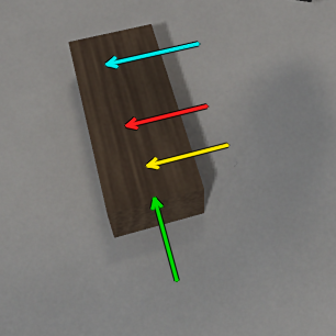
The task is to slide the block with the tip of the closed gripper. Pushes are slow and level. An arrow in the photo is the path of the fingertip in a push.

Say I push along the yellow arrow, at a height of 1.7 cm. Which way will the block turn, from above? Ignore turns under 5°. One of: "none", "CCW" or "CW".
CW
